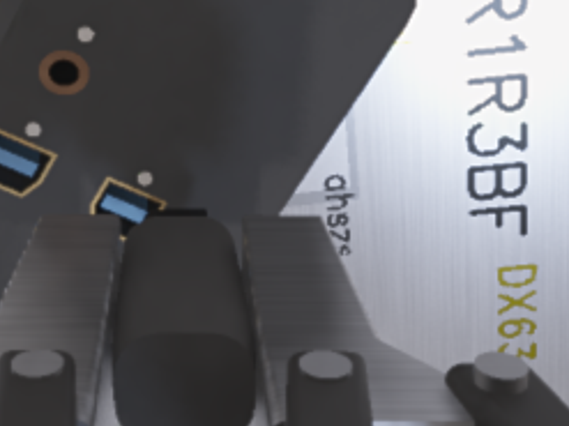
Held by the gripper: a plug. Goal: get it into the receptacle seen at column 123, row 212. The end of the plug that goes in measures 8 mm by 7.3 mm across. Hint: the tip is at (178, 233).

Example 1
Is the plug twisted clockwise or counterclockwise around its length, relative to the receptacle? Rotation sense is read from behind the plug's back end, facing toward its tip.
Counterclockwise

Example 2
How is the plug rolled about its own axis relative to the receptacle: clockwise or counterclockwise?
Counterclockwise

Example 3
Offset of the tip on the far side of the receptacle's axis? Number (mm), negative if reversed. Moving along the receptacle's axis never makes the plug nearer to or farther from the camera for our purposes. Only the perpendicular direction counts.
-0.3

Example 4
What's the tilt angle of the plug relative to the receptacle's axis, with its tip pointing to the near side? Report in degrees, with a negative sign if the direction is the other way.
-20

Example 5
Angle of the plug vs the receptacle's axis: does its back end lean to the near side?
Yes

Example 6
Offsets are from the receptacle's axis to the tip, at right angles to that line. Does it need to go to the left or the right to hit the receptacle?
left

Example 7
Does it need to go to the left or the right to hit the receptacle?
left
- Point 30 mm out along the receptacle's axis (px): (114, 357)
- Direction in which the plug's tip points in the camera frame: [0.00, -0.10, 1.00]
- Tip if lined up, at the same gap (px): (122, 233)
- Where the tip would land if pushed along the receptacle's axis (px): (177, 212)
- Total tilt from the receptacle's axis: 20°
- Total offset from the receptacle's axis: 7.8 mm
